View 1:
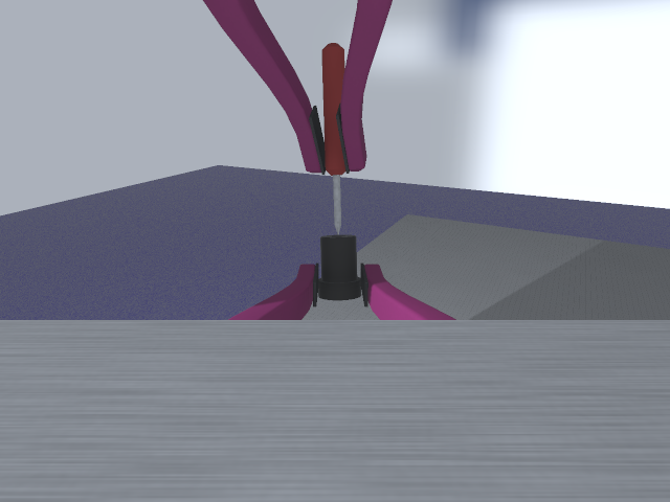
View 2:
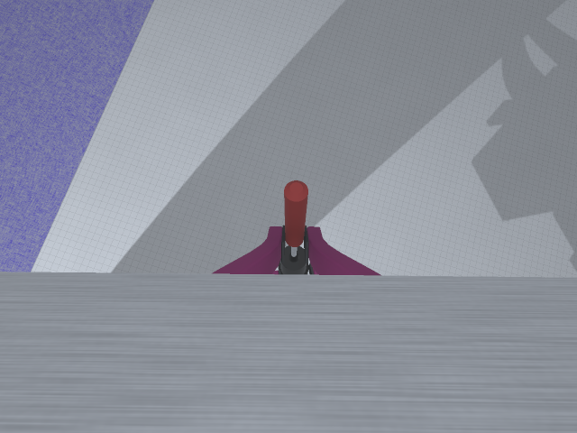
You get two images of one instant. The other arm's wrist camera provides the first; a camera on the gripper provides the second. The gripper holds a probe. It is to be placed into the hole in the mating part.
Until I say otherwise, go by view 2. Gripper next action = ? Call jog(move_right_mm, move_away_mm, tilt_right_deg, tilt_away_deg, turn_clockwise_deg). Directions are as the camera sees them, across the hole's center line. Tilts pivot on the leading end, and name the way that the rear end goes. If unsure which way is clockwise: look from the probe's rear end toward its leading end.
jog(0.0, 0.0, 0, 0, 0)
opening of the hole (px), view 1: [338, 236]
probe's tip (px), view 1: [338, 234]
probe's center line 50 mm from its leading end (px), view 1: [334, 104]
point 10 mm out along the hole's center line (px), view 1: [337, 210]
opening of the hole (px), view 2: [293, 257]
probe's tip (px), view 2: [293, 256]
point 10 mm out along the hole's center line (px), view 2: [294, 250]
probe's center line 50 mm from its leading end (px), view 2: [295, 215]
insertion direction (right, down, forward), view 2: [0.00, 0.43, 0.90]
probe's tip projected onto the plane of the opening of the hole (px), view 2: [293, 257]
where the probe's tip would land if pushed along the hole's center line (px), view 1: [338, 236]
